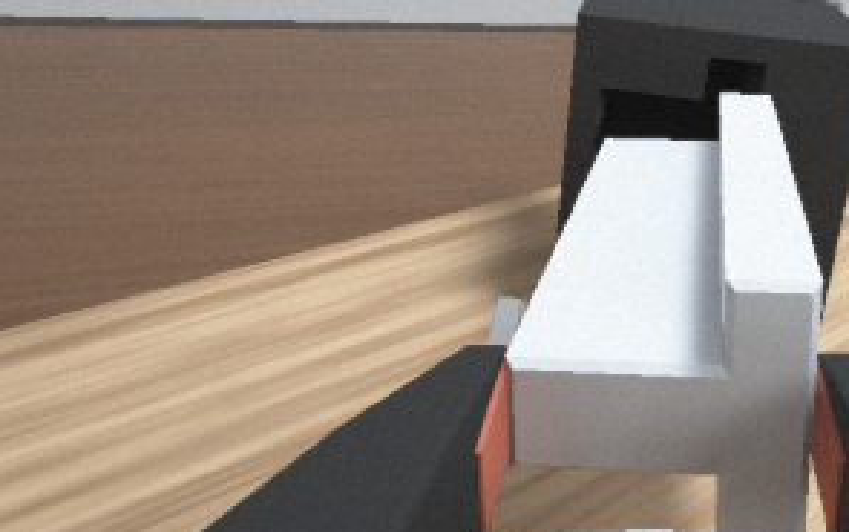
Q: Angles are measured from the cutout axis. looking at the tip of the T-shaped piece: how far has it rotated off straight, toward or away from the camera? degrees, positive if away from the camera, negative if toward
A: +4.2°
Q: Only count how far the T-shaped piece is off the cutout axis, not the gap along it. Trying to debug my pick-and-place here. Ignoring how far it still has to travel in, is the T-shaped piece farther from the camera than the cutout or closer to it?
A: Farther
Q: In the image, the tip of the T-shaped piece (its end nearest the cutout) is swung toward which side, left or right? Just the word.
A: right
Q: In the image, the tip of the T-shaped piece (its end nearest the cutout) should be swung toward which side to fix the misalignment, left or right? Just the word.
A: left
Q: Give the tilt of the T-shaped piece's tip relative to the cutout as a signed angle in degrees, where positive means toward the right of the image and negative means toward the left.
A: +2.4°
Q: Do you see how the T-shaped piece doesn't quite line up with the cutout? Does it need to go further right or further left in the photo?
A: It needs to go further left.
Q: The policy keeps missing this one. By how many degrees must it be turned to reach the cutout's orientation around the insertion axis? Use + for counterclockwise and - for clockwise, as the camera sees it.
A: -6.3°
